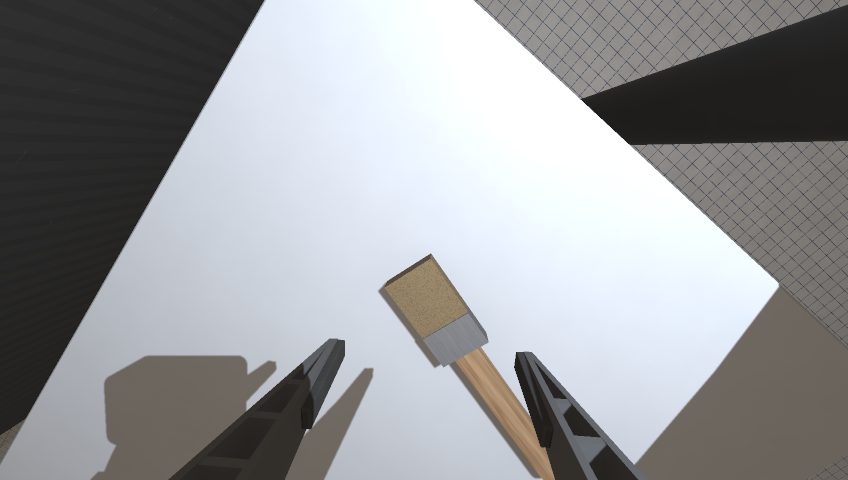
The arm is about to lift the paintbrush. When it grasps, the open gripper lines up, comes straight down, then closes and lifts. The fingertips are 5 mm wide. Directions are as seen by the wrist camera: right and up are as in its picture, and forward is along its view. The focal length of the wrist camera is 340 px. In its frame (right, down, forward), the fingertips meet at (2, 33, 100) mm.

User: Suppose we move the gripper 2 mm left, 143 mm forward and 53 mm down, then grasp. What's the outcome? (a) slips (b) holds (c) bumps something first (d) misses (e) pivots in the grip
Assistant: c
